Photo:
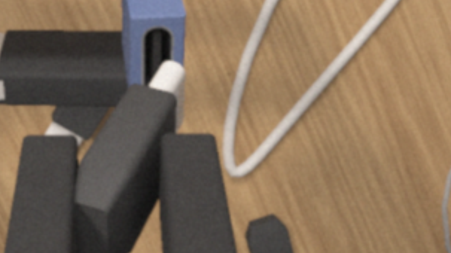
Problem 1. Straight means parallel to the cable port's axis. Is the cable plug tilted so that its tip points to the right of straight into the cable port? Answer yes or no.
yes
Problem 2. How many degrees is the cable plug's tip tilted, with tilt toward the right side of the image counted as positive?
26.1°
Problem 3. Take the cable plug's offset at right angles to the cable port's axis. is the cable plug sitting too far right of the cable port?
yes
